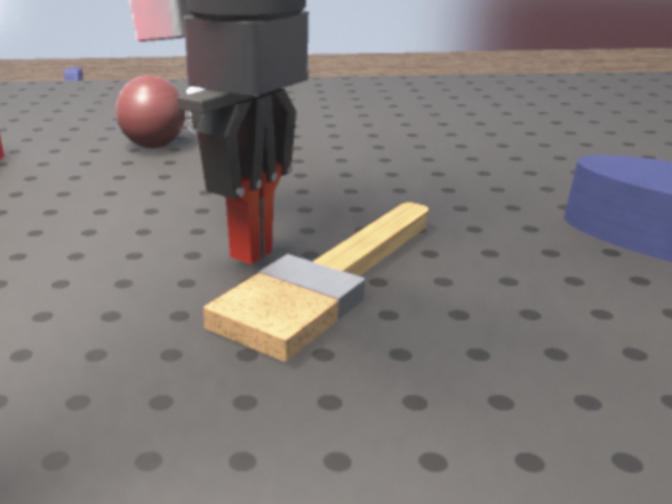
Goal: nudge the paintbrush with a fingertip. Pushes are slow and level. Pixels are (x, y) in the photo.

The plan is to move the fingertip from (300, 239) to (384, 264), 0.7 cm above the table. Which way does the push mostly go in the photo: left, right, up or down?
right

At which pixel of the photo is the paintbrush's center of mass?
(325, 276)

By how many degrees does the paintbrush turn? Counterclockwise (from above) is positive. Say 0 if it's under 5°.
-25
